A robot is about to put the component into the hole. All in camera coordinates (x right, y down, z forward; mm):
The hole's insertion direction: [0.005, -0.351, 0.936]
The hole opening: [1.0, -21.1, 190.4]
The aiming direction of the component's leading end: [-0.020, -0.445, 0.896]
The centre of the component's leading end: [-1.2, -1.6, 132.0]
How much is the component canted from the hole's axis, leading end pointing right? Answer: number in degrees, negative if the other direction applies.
-1
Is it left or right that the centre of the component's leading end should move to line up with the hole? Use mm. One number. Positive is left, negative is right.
-1.9
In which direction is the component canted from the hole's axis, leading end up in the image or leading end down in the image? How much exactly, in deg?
up, 6 degrees
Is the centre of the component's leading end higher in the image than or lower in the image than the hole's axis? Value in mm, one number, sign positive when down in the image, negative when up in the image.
-2.3
